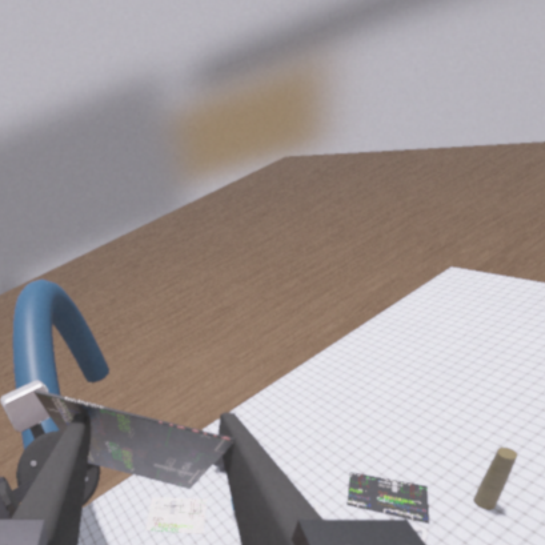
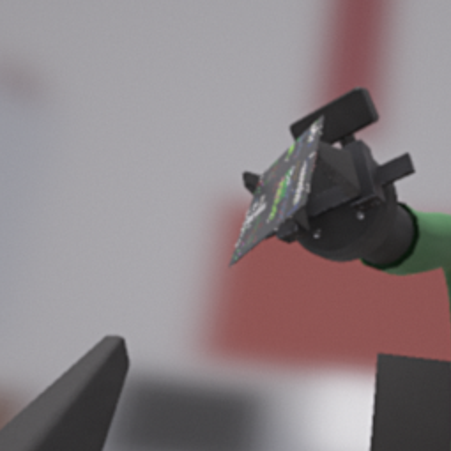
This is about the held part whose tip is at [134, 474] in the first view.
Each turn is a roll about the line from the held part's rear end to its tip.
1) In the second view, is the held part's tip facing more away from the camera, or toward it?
Toward
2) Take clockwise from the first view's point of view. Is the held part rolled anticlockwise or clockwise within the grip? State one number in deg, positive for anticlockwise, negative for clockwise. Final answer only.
-14
